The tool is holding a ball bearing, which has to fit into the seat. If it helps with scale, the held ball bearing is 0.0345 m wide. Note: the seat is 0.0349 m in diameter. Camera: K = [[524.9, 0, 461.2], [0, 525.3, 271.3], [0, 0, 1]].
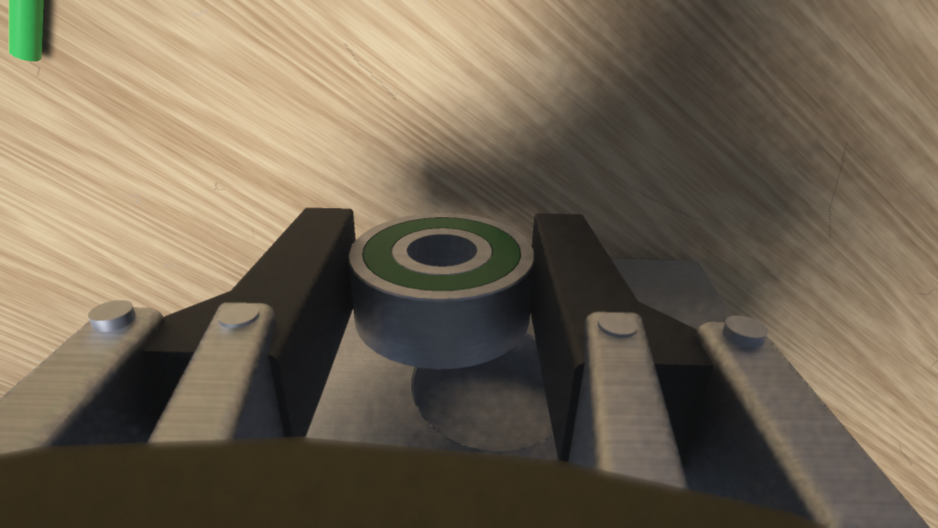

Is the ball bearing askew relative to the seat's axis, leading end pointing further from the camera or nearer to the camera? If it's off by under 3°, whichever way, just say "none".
Nearer
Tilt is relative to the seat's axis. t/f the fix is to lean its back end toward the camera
true
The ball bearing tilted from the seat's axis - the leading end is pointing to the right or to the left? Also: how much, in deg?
Right, 1°
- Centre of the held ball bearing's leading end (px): (442, 312)
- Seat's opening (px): (493, 380)
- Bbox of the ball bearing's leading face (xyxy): [354, 269, 529, 368]
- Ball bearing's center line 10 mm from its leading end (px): (442, 268)
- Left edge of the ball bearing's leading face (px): (356, 309)
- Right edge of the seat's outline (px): (573, 384)
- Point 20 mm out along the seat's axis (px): (499, 310)
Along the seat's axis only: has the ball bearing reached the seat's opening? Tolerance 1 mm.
No
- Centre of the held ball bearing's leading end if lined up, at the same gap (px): (498, 316)
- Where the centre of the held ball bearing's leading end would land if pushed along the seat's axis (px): (442, 376)
